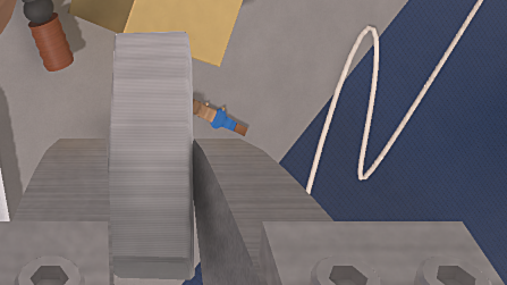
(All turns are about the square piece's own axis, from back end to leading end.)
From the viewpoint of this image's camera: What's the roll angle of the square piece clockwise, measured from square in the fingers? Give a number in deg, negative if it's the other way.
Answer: -10
